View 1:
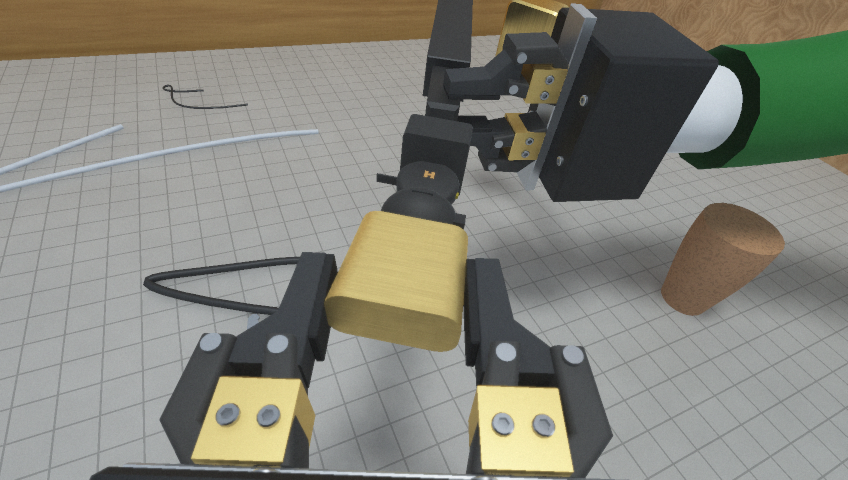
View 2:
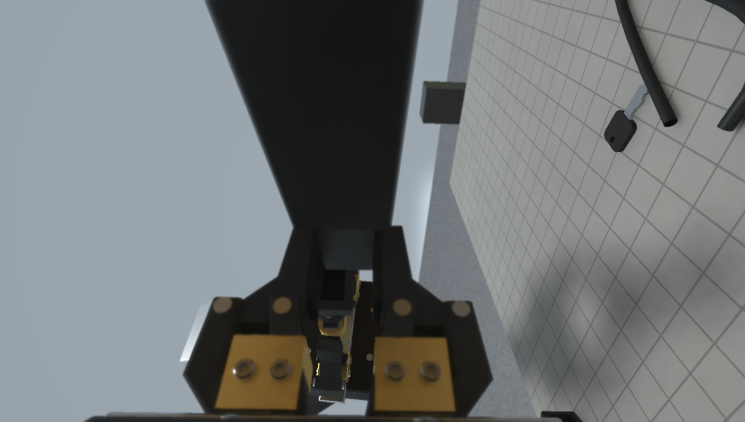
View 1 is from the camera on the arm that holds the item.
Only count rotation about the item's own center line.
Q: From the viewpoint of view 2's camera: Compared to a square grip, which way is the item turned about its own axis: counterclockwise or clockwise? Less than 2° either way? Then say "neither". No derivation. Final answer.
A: Counterclockwise
